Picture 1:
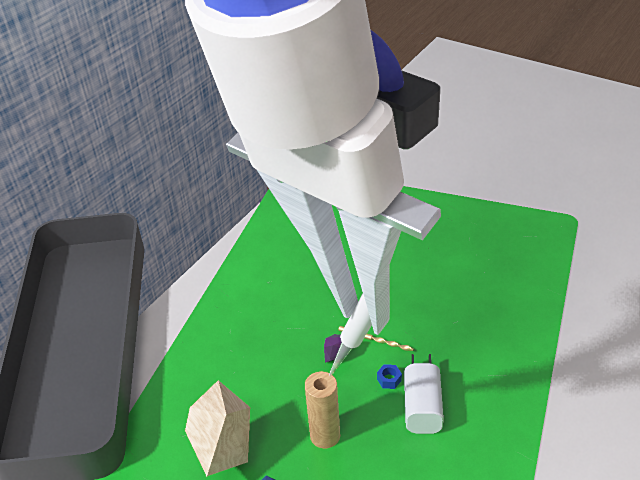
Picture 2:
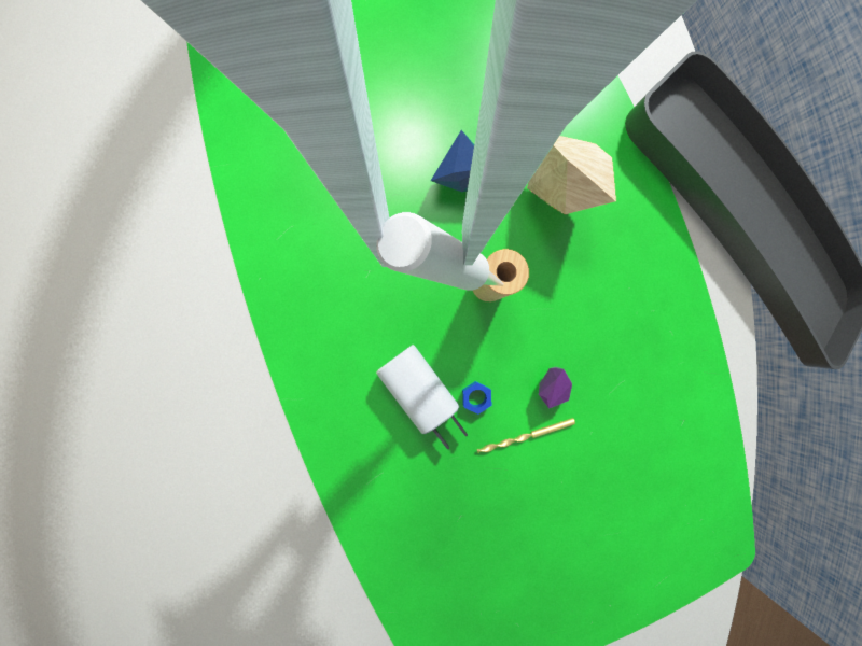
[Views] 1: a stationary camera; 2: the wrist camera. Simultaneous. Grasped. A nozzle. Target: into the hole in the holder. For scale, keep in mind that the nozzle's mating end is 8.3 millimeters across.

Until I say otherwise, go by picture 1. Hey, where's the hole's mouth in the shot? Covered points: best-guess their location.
[320, 384]
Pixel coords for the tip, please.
[330, 375]
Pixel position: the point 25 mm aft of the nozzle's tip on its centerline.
[339, 358]
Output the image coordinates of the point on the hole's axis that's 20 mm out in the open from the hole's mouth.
[319, 364]
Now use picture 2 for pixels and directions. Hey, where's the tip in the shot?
[502, 284]
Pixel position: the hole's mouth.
[506, 271]
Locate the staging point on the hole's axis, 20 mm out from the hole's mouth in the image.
[514, 266]
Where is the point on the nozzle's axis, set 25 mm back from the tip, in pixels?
[489, 279]
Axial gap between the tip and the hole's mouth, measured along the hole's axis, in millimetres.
5 mm
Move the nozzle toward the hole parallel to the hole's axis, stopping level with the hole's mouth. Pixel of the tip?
[500, 285]
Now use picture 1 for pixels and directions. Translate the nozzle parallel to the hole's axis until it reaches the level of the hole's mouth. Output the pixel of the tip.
[330, 379]
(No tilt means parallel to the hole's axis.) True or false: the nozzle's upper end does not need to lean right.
true
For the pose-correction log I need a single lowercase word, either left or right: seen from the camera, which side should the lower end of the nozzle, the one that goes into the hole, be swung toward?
right
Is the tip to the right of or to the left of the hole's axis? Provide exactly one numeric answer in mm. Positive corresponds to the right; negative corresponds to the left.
7
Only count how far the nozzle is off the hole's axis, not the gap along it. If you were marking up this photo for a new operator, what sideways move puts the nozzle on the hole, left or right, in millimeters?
Left, 7 mm
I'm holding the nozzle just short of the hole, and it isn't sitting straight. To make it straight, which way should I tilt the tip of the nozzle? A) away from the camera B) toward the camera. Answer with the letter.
B
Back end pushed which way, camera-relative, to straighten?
Away from the camera.
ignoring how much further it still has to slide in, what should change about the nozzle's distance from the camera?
make it closer
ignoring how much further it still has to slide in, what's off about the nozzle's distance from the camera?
it's too far
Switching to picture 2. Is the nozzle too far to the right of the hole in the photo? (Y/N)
N
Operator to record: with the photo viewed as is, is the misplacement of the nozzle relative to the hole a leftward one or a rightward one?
Leftward
